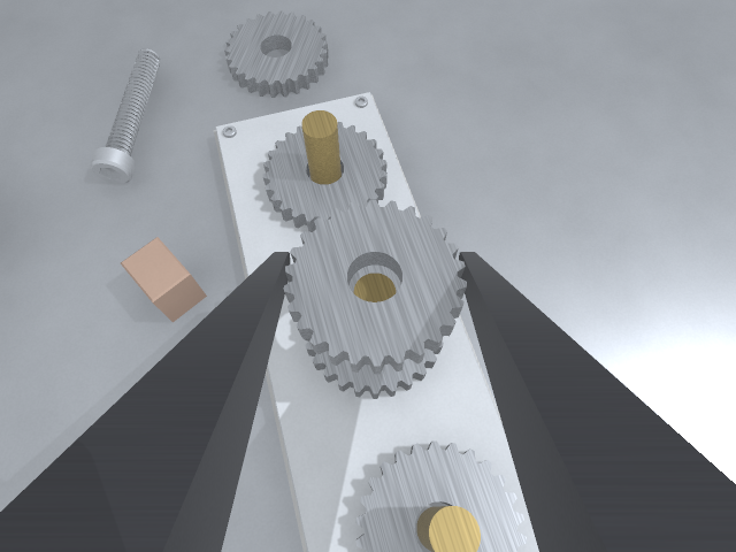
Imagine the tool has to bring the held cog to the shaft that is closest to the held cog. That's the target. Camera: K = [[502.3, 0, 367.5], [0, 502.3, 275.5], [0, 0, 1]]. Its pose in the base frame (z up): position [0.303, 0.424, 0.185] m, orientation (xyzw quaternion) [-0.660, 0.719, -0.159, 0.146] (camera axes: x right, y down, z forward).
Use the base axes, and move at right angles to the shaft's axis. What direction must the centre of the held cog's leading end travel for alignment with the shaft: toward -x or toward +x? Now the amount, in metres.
0.0014 m +x
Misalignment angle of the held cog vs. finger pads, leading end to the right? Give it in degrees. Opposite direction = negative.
1
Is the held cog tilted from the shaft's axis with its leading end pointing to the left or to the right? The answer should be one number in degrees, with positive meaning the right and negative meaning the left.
1
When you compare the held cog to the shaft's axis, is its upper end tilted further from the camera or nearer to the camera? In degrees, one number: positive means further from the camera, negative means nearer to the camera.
0
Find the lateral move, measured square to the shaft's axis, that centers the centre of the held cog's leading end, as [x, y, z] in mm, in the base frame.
[1.4, -0.1, 0.0]
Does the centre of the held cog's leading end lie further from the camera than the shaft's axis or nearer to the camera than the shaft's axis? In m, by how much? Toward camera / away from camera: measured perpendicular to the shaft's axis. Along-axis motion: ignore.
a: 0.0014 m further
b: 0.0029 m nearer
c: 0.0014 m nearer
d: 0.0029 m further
c
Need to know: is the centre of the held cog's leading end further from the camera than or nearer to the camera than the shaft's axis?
nearer
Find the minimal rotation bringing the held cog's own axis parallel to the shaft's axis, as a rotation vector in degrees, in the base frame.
[1, 0, 0]
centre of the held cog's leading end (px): (375, 288)
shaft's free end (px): (374, 291)
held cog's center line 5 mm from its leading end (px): (374, 281)
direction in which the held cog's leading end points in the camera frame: [0.02, 0.42, 0.91]
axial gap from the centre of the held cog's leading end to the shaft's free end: 0.0056 m
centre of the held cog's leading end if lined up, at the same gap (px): (375, 284)
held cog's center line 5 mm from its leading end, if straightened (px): (375, 281)
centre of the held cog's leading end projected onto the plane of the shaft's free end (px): (374, 296)
